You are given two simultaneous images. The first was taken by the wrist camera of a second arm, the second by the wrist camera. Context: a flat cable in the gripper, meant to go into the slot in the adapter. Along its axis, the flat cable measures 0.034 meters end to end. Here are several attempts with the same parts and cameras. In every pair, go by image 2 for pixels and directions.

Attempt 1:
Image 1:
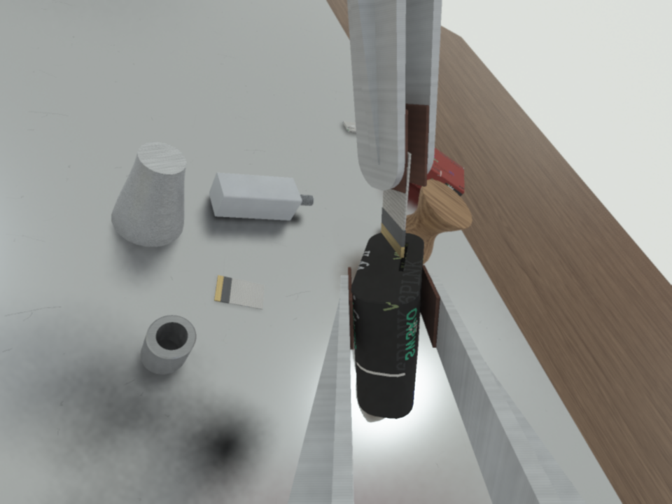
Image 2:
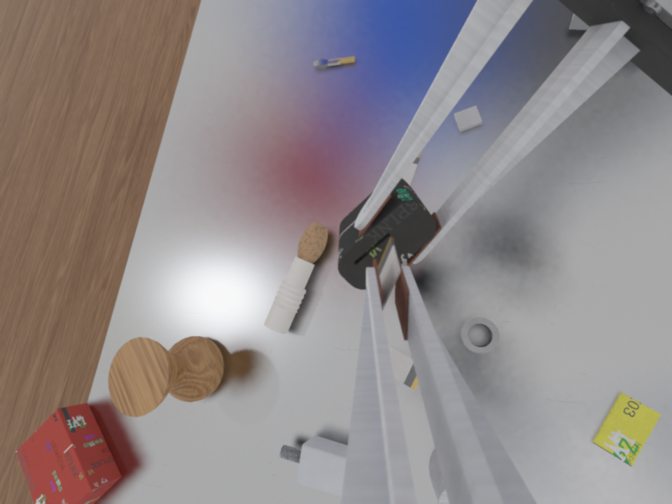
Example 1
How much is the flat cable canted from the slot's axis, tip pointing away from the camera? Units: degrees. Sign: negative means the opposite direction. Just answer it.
+1.8

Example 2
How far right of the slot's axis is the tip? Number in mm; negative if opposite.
+4.1

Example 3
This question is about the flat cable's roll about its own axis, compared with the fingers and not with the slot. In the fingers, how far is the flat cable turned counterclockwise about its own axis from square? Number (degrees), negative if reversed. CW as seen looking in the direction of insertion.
-21.7

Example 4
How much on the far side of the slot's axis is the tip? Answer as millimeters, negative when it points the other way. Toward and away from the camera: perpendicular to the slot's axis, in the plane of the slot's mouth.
+2.4

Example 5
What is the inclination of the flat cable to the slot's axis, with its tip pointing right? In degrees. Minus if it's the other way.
+1.8

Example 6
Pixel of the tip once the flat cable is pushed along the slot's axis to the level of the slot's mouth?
(381, 252)

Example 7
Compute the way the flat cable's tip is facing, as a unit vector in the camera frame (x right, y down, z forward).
[0.06, -0.37, 0.93]

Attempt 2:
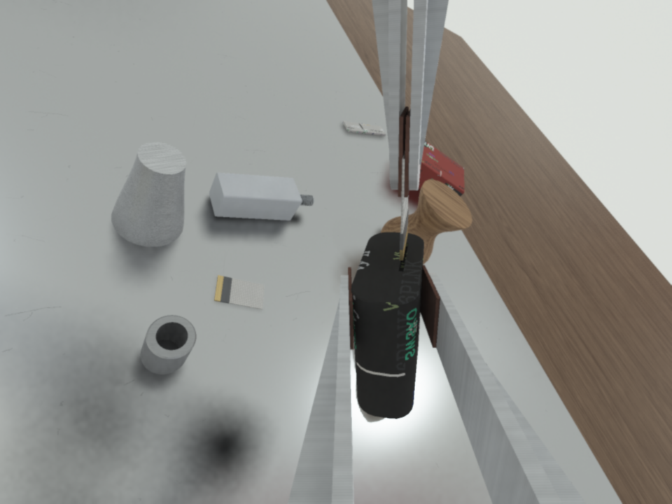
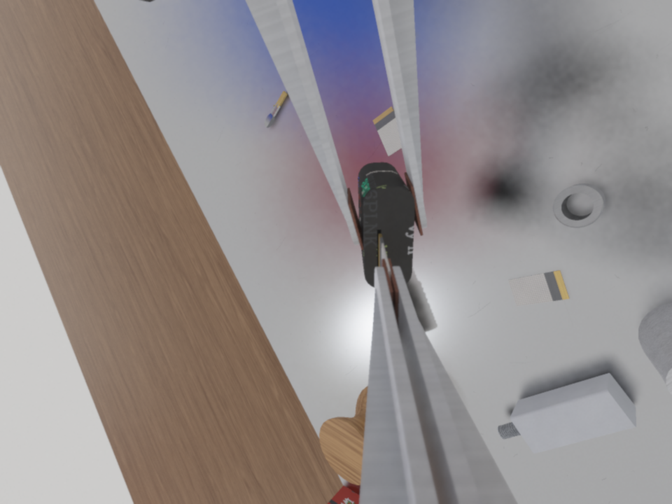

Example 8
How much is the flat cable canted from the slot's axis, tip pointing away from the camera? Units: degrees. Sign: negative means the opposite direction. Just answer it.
0.0

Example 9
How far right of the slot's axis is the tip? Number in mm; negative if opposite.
0.0

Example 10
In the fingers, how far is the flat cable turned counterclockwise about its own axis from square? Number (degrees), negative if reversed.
0.0

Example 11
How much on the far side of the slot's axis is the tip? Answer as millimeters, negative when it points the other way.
0.0

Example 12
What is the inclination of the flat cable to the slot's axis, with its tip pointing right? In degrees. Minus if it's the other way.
0.0

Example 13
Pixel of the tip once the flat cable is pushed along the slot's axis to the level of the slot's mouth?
(379, 251)

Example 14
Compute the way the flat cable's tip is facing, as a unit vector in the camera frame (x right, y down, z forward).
[0.02, -0.41, 0.91]

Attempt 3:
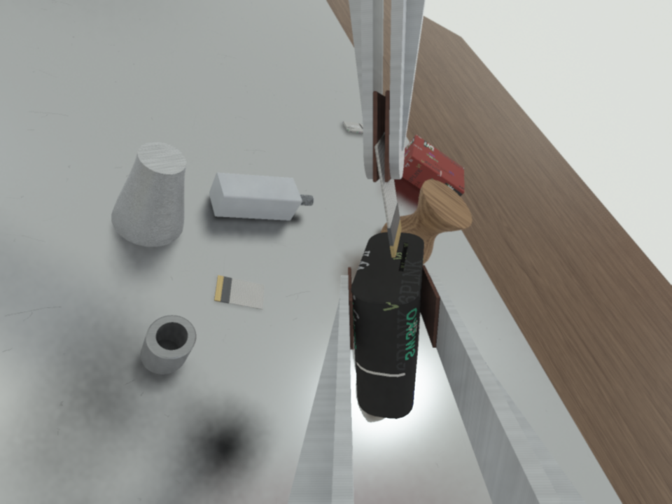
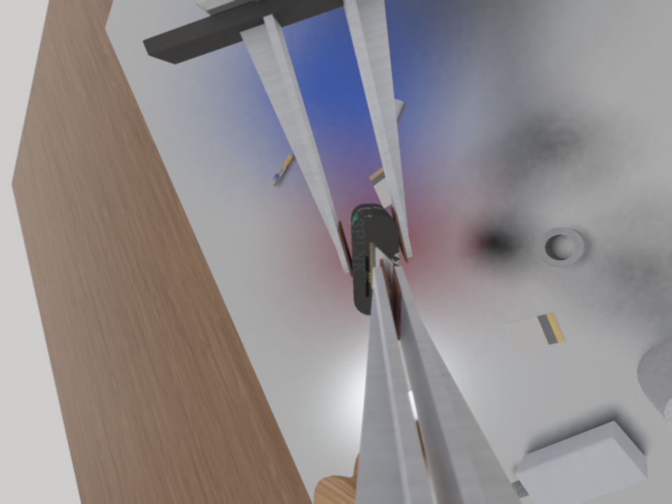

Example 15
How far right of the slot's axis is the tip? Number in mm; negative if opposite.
+3.0

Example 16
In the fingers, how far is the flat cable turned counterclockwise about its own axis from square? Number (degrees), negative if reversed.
-0.1

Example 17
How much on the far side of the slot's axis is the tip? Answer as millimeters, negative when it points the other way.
-8.6

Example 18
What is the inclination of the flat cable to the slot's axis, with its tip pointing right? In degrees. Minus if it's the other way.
-8.3

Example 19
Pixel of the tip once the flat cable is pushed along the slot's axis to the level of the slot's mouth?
(370, 259)

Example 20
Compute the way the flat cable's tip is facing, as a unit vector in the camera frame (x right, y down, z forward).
[-0.11, -0.23, 0.97]

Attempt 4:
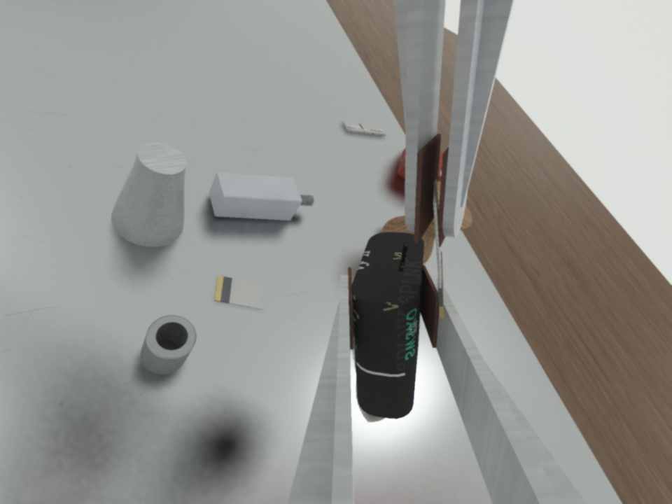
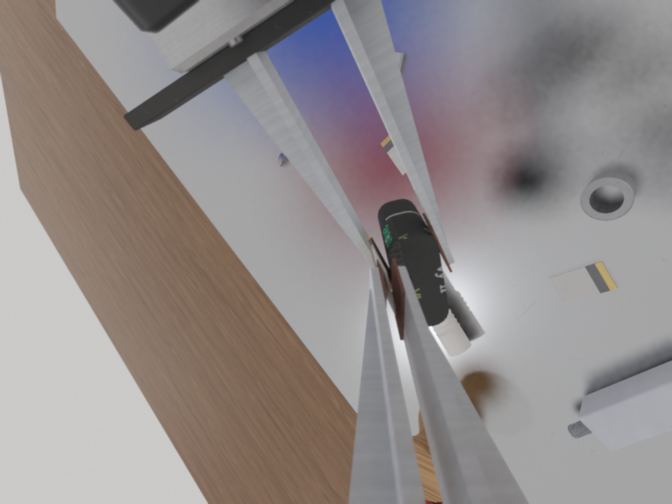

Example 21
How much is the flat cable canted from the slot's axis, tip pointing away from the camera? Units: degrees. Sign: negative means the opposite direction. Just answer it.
-0.1

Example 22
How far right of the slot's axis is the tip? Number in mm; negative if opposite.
-12.6

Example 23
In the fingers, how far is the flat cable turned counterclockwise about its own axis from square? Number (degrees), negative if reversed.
+12.7

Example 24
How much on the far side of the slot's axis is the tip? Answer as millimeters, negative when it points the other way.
-23.9

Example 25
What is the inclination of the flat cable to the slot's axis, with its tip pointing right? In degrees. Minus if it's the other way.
-6.7

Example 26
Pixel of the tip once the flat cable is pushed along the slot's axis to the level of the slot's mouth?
(372, 257)

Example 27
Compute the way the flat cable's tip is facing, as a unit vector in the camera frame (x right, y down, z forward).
[-0.10, -0.38, 0.92]
